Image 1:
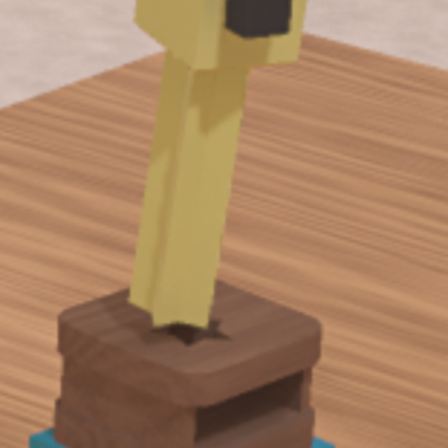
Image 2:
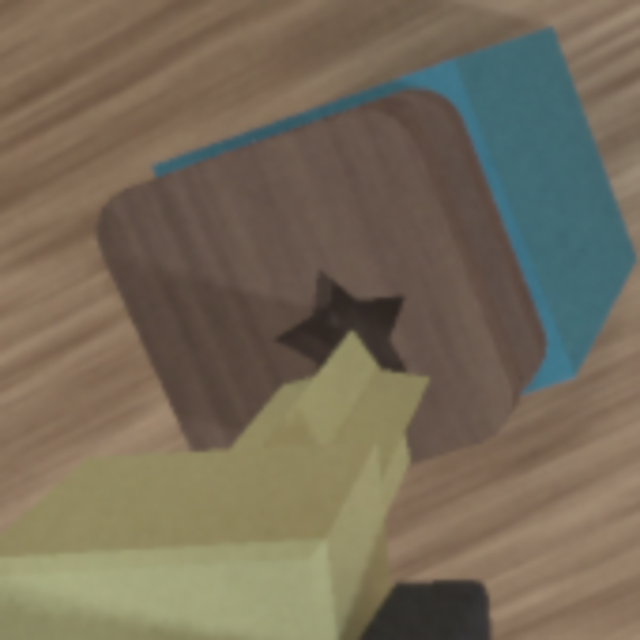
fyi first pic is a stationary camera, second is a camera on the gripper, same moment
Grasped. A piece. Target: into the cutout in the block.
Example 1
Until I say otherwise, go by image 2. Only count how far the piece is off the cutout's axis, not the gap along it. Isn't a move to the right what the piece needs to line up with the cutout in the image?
No
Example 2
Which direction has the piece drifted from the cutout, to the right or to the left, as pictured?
It has drifted to the right.
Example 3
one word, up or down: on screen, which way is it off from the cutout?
down
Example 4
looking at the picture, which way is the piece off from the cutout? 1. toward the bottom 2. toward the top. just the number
1
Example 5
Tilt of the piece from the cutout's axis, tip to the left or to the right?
left
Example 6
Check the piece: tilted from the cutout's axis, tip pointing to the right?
no
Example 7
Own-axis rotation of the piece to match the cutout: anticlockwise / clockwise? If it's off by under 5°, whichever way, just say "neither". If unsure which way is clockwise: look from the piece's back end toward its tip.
anticlockwise
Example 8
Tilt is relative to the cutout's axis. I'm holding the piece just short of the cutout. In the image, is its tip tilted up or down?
Down
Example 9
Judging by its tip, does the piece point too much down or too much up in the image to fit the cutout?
down
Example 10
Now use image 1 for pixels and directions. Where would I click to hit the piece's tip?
(173,309)
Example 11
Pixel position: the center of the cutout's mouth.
(192,330)
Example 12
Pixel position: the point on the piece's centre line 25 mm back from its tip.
(190,199)
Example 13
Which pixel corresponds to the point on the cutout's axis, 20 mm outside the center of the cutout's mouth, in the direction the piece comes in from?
(198,239)
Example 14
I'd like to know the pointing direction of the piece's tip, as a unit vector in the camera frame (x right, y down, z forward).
[-0.16, 0.83, 0.53]
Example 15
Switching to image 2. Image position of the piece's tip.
(359,404)
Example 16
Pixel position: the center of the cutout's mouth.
(348,339)
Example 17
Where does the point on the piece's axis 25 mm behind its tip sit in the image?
(322,464)
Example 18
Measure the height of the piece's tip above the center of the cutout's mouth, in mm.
6.5
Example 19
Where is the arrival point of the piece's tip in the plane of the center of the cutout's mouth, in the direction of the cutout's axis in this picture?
(373,389)
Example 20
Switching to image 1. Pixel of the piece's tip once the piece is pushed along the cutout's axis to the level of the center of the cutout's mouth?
(171,339)
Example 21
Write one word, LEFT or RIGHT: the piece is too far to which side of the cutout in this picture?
LEFT
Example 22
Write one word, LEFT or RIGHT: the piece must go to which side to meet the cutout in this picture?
RIGHT
